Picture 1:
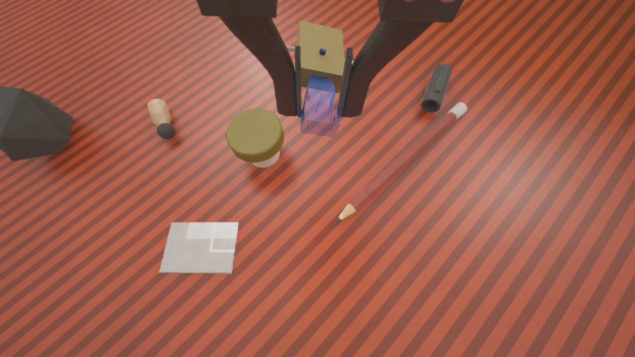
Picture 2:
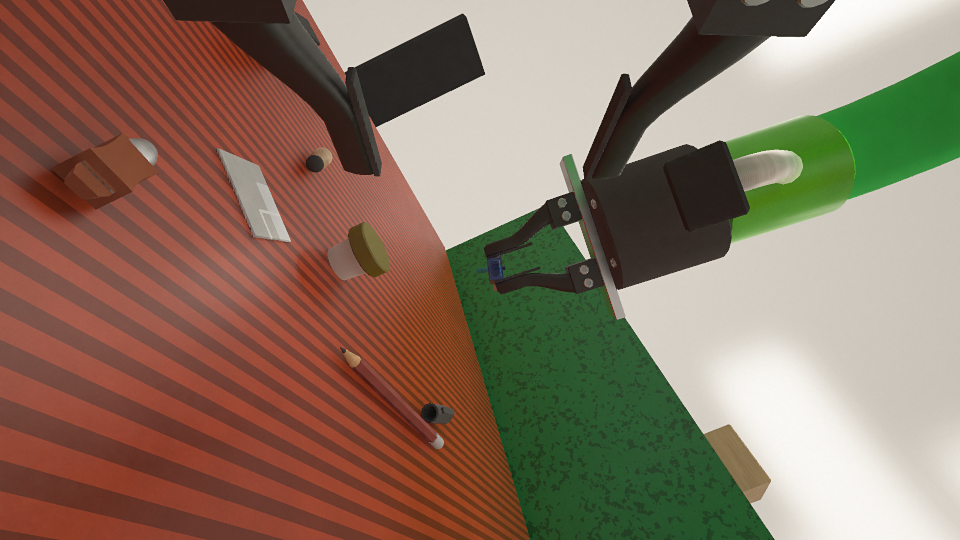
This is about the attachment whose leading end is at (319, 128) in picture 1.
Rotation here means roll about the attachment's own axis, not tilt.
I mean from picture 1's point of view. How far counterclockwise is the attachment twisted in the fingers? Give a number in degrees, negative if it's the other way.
-12
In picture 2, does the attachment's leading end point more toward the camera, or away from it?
Toward
